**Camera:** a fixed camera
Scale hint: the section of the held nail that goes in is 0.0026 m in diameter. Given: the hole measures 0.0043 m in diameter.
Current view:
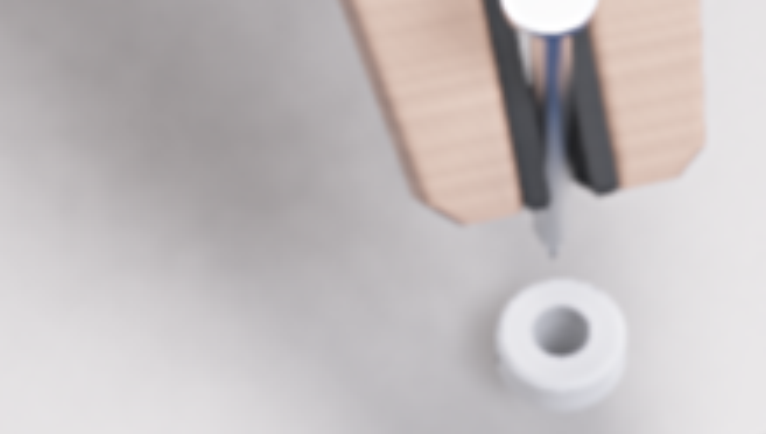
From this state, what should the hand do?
It's lined up and straight, so push it straight in.
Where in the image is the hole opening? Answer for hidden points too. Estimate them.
(561, 331)
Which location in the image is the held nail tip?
(552, 256)
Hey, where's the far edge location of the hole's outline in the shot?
(561, 304)
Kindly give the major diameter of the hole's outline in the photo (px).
62 px
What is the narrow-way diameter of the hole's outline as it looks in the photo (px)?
53 px
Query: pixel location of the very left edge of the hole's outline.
(530, 331)
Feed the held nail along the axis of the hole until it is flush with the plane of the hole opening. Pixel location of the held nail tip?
(552, 330)
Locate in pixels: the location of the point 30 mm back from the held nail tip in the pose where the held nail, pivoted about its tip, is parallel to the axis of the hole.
(553, 5)
